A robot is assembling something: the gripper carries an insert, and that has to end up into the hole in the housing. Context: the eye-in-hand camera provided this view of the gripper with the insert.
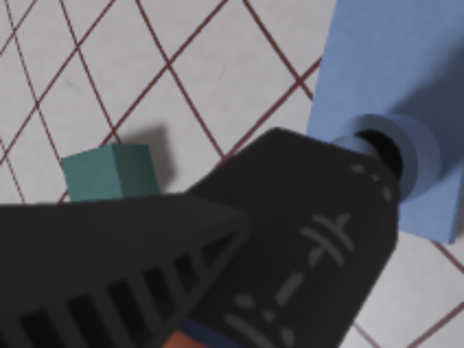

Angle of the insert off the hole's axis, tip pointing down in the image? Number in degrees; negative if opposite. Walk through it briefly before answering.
Tip at (355, 162)
50 mm back along its center line: (258, 271)
If it were straight, that would be at (243, 176)
The difference has a component of 99.2 px down in the image
At about 5.31 px/mm, that's 99.2 / 5.31 = 18.7 mm
Its back end leans asin(18.7 / 50) = 22° that way, so its tip points up in the image
Final answer: -22
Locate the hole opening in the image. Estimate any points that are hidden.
(371, 162)
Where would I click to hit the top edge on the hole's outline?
(364, 129)
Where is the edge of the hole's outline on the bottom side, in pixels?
(379, 195)
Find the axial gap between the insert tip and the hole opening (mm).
4.1
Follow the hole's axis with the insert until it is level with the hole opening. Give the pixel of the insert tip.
(362, 161)
